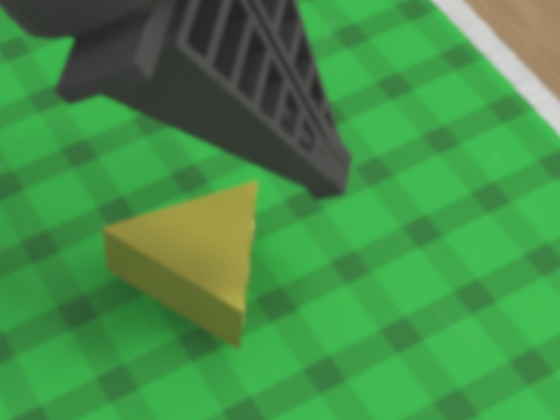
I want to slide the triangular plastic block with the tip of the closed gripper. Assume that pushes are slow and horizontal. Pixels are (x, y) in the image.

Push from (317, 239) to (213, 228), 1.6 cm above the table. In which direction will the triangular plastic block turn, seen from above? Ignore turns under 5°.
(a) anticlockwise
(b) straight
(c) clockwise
a

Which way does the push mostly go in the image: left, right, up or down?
left
